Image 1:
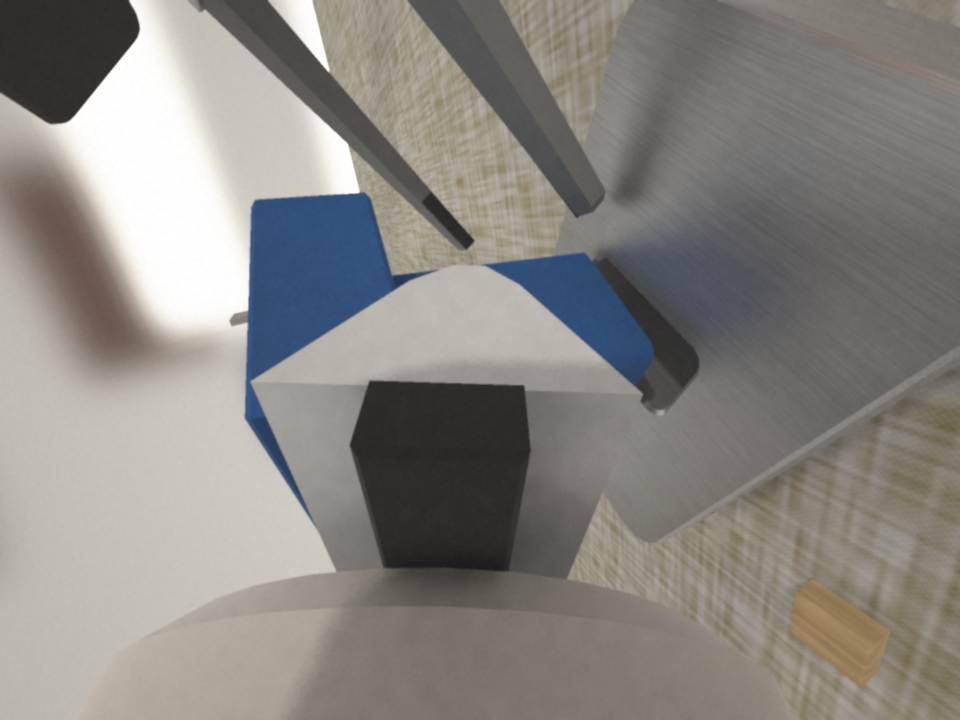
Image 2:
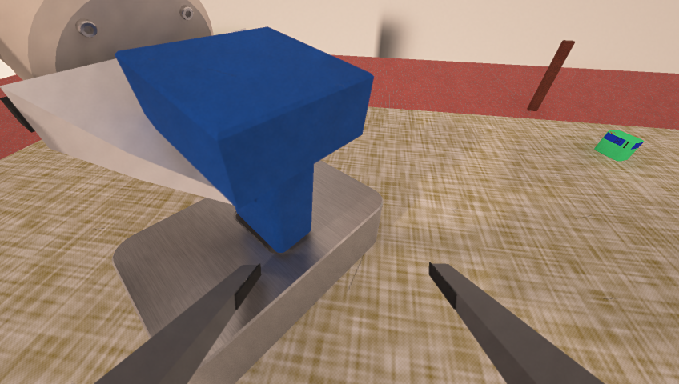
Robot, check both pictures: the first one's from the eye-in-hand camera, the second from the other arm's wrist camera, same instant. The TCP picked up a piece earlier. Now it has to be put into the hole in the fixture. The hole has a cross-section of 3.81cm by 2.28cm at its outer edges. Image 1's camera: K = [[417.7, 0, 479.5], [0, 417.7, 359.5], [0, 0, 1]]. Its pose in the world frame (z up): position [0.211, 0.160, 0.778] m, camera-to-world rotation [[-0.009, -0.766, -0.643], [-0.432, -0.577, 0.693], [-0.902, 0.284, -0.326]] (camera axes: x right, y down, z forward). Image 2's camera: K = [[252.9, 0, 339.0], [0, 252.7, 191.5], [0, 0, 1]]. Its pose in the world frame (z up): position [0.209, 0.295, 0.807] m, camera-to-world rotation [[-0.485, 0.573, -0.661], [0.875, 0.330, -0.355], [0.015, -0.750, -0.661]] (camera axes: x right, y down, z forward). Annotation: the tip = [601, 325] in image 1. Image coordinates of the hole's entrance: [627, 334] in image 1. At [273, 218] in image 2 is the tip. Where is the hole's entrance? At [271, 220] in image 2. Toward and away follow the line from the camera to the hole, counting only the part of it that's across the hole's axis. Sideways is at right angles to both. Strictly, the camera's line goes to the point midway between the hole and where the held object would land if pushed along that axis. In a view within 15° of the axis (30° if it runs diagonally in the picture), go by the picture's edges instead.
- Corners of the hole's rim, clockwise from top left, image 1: [598, 252], [702, 362], [656, 417], [574, 314]
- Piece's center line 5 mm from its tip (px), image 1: [583, 328]
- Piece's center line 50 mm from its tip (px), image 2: [261, 134]
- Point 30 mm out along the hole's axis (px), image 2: [260, 175]
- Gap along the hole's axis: 5.3 mm
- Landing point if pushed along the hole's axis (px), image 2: [275, 225]
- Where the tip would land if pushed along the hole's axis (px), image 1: [617, 320]
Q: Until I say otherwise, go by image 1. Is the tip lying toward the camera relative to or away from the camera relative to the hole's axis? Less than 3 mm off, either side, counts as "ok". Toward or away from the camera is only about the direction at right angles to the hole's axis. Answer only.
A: ok
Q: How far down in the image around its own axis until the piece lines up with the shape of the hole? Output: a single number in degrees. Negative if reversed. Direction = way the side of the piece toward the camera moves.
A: +1
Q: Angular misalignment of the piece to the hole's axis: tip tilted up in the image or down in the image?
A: Down
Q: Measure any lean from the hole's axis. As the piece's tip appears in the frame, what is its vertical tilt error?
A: Tip tilted down
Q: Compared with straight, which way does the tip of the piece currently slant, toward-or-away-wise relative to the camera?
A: Toward the camera
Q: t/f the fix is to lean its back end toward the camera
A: true
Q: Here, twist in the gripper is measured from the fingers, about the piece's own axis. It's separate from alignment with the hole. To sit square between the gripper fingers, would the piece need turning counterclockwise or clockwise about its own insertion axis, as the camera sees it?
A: Counterclockwise
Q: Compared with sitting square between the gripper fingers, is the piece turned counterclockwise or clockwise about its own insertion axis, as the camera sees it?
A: Clockwise
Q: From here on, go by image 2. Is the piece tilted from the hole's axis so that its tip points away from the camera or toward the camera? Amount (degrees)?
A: Away, 7°
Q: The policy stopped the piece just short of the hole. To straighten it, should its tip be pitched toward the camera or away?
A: Its tip should be pitched toward the camera.
